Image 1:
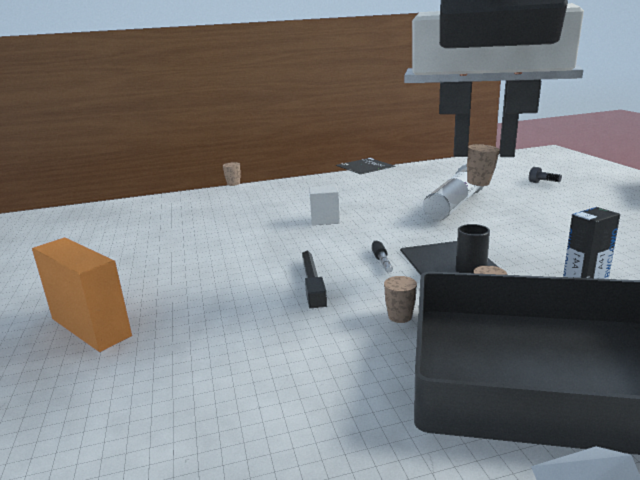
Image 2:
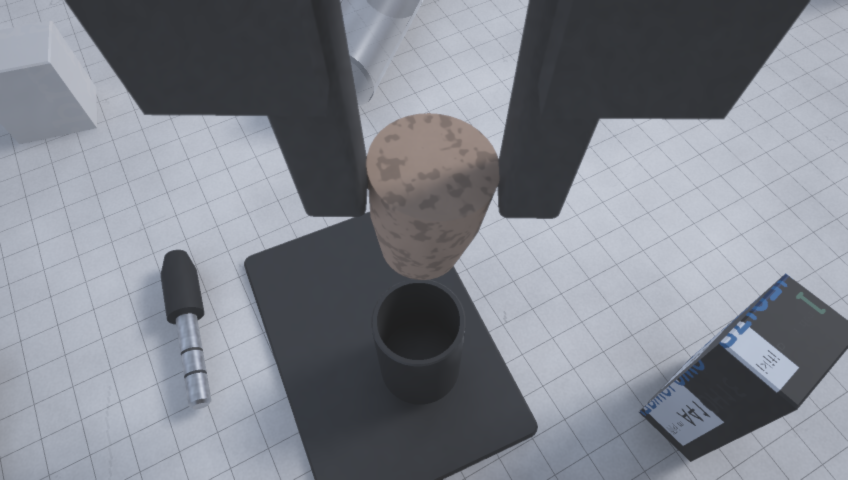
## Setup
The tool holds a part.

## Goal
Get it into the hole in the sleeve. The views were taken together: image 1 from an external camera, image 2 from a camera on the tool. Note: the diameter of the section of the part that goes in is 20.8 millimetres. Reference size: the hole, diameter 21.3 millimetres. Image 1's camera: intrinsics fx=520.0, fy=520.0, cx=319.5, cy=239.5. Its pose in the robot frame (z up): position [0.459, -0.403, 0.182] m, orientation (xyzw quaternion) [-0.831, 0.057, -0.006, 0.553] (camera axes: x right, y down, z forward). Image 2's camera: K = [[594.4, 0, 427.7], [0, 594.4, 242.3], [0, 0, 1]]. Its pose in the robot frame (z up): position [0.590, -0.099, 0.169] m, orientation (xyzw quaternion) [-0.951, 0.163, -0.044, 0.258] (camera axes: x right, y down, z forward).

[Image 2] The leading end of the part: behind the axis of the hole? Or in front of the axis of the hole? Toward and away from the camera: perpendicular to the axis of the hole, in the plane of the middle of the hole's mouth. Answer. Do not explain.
behind
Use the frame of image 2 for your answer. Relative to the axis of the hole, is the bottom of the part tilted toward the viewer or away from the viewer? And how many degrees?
0°
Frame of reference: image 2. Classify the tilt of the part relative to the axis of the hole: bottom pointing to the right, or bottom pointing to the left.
left
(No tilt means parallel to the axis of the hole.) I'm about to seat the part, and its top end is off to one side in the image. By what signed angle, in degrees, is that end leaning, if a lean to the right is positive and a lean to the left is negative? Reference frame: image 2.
5°
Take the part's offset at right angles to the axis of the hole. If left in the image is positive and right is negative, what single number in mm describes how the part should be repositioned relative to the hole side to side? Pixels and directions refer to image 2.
+1.1 mm
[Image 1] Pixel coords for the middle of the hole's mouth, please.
(473, 229)
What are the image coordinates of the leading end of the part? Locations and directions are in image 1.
(478, 182)
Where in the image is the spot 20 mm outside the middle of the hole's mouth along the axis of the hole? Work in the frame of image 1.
(475, 204)
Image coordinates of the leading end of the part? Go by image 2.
(420, 244)
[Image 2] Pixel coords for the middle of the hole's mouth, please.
(418, 320)
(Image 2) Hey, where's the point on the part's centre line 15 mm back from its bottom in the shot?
(427, 202)
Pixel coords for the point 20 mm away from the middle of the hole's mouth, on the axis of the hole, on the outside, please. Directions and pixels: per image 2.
(417, 285)
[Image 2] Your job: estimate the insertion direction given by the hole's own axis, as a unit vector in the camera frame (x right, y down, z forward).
[0.00, 0.50, 0.86]
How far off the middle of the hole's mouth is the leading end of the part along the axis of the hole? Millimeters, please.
37.1 mm
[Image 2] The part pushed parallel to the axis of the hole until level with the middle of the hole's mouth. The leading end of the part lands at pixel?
(422, 317)
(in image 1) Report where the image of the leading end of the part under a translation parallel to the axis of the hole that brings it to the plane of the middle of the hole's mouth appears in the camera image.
(475, 229)
